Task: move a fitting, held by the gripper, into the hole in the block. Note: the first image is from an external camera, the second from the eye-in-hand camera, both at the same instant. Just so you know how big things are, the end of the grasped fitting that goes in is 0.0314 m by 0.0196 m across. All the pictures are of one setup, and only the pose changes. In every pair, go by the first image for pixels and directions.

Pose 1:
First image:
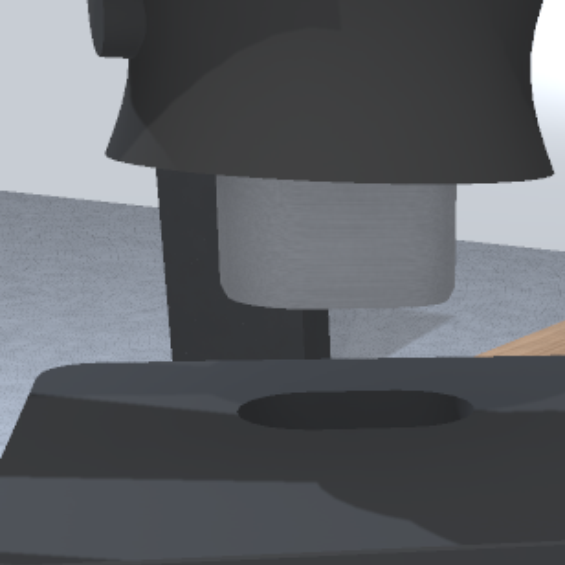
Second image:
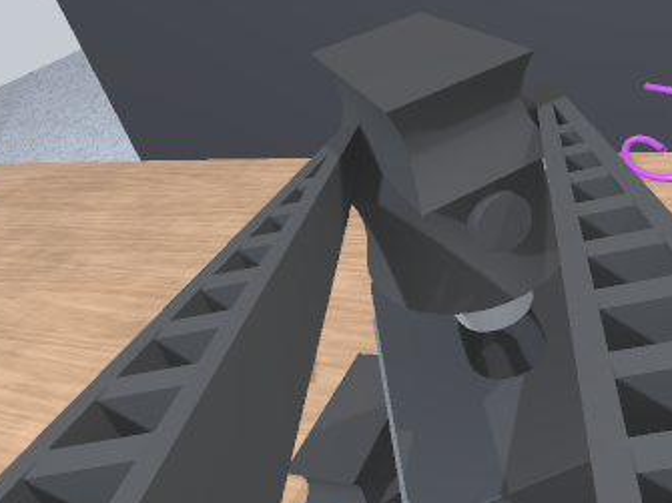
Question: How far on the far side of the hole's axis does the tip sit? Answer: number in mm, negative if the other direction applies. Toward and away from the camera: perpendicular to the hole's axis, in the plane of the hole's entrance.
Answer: +1

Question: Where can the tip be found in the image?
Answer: (340, 295)

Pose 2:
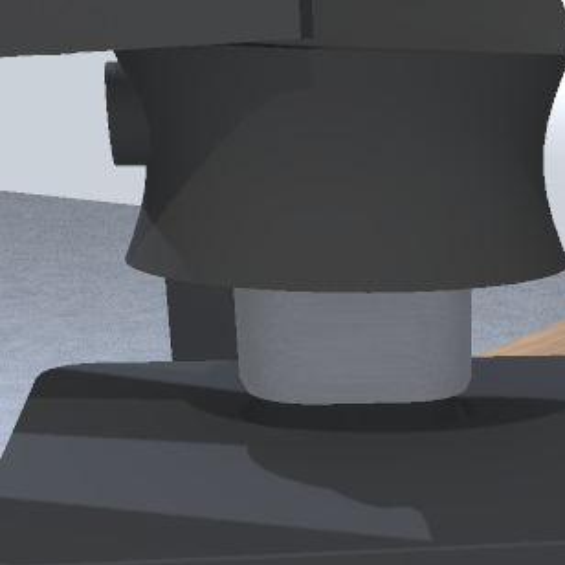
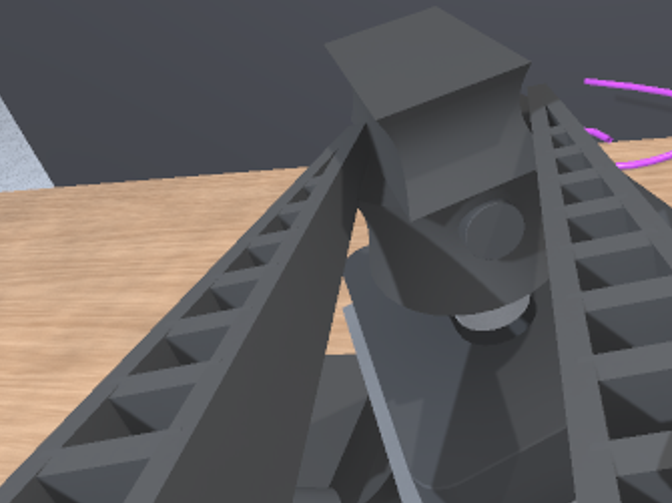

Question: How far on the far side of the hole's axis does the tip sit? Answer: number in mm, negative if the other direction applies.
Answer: 0

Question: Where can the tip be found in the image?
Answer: (357, 386)

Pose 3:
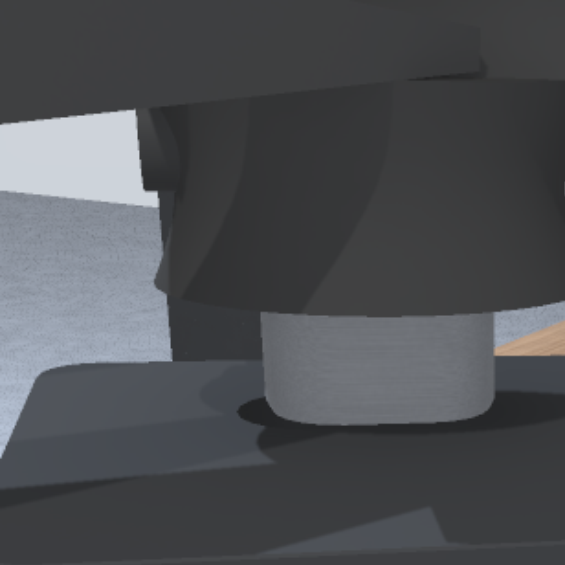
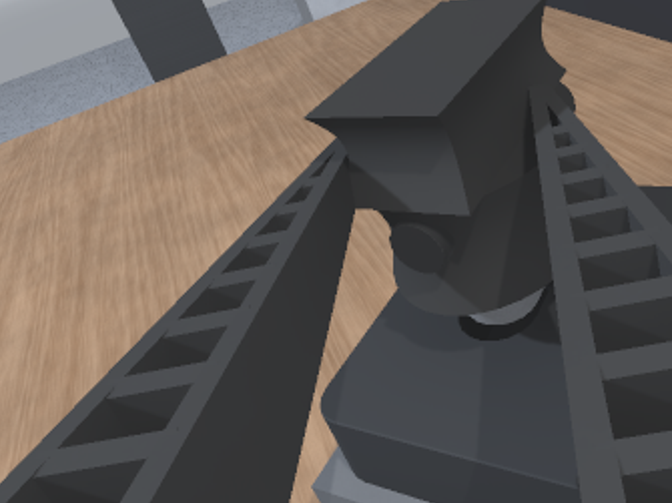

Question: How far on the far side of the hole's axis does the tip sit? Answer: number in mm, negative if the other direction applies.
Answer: +1

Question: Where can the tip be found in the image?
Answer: (382, 406)

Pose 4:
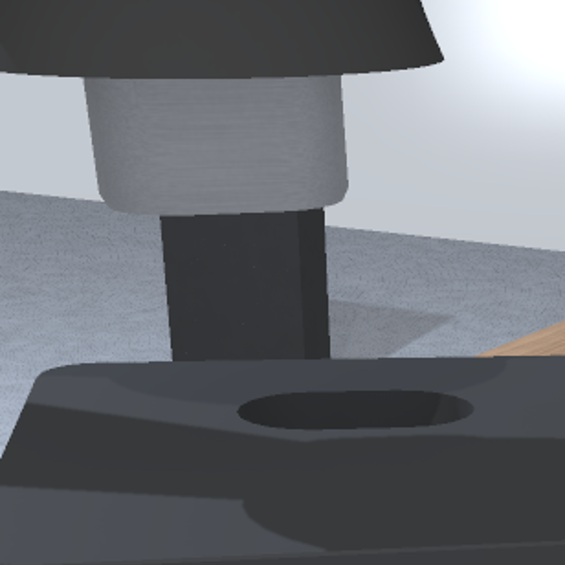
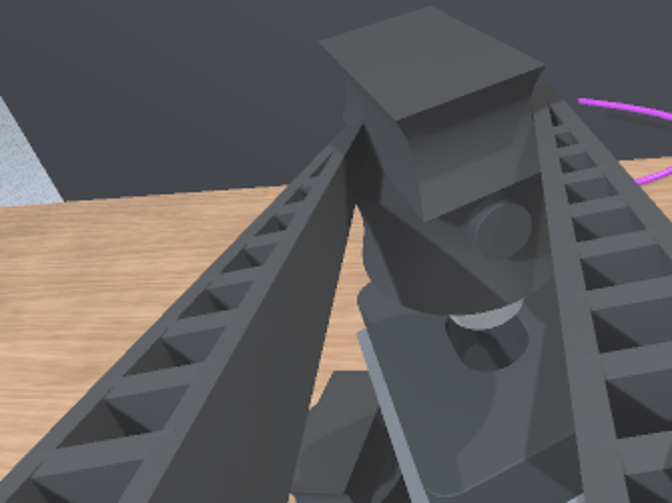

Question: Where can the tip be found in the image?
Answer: (227, 200)

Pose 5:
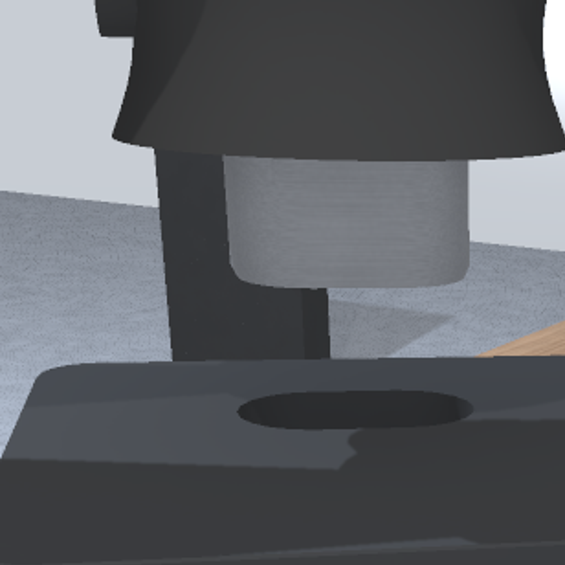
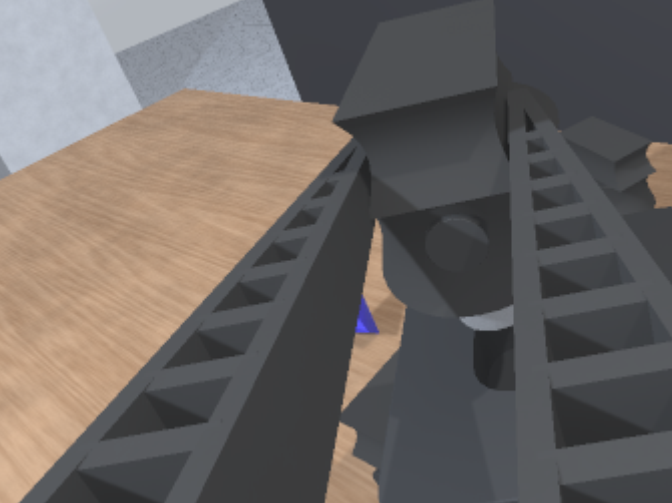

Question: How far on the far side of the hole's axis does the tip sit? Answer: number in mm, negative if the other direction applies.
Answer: 0

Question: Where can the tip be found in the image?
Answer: (352, 275)
